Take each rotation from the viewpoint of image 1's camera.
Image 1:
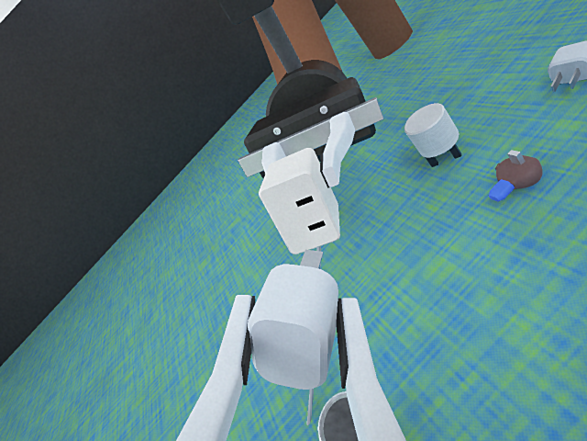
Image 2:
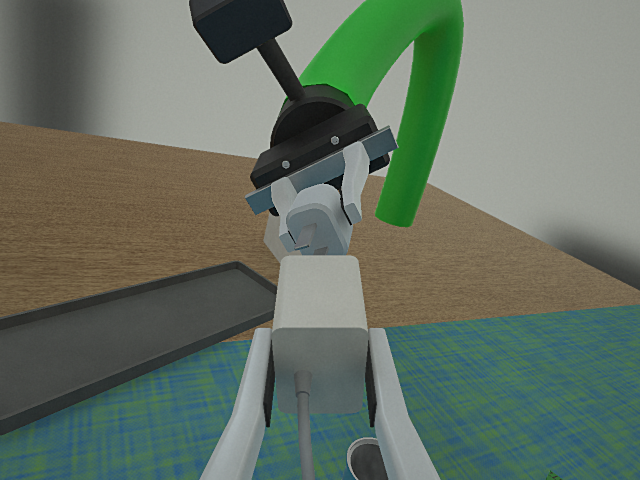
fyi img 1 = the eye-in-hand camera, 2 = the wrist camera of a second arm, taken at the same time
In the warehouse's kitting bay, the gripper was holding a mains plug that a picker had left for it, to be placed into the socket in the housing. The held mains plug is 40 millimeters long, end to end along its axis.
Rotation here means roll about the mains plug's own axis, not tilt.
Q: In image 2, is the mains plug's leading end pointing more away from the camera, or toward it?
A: Toward
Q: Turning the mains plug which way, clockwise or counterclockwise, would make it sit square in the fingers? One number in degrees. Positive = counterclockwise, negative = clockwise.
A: -3
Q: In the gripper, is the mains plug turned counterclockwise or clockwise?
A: Counterclockwise
